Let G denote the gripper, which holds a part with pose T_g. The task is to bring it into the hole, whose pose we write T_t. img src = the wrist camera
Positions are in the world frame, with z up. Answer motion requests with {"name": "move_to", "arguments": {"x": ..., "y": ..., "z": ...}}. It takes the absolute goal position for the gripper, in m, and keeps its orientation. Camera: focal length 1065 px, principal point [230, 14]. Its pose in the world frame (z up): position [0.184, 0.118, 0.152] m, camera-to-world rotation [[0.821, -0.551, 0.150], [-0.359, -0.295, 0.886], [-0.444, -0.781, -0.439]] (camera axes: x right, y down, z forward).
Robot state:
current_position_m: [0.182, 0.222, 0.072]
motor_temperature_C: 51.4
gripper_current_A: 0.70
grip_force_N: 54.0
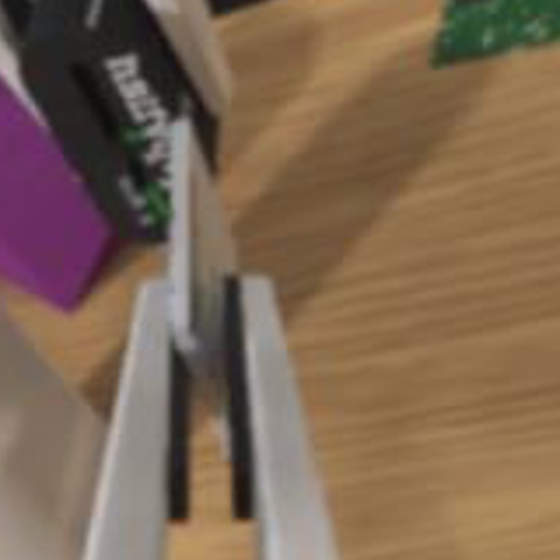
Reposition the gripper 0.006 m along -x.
{"name": "move_to", "arguments": {"x": 0.176, "y": 0.222, "z": 0.072}}
